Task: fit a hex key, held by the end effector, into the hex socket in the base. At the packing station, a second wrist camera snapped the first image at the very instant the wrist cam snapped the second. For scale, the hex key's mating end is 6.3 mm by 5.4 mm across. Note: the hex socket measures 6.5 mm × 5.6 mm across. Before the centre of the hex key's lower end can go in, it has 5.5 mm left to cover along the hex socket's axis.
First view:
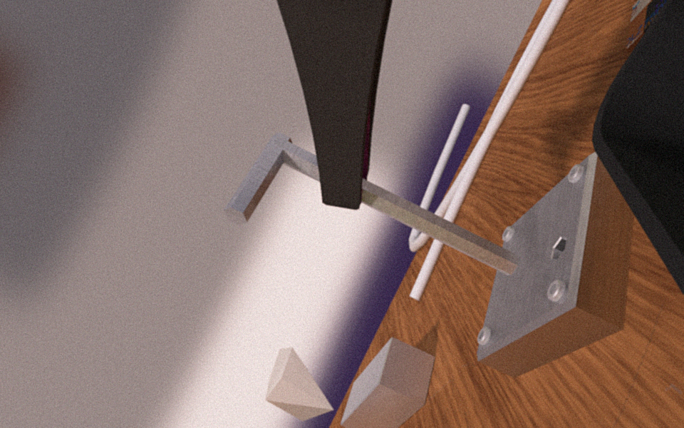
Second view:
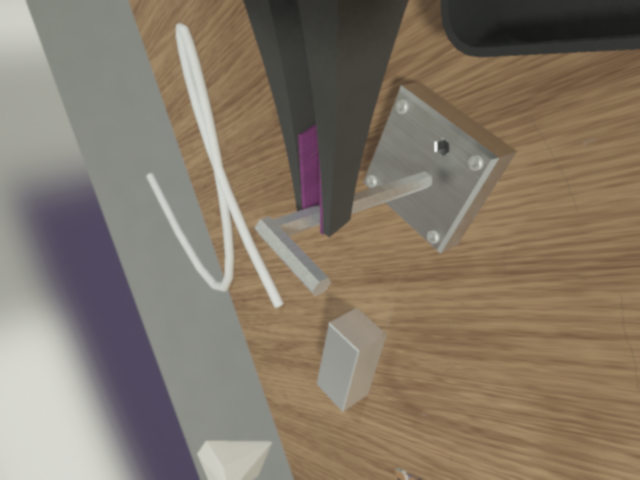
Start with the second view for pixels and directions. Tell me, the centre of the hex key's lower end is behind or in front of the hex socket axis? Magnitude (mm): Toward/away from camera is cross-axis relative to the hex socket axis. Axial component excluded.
7 mm behind
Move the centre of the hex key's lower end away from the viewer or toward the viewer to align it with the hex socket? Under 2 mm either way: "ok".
Toward
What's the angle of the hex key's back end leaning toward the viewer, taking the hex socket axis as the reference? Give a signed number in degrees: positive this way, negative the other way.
-0.9
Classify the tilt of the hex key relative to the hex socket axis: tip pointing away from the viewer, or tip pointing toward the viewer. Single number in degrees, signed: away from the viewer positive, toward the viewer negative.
-0.9
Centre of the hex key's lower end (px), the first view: (514, 266)
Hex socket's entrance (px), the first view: (558, 248)
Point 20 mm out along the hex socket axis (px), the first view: (486, 214)
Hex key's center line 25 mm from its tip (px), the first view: (429, 224)
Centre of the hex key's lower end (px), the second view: (426, 179)
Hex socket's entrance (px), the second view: (442, 147)
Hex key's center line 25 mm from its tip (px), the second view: (379, 195)
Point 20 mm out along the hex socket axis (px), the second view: (406, 158)
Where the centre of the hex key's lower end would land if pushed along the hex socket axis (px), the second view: (435, 176)
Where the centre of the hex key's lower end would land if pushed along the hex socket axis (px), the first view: (533, 274)
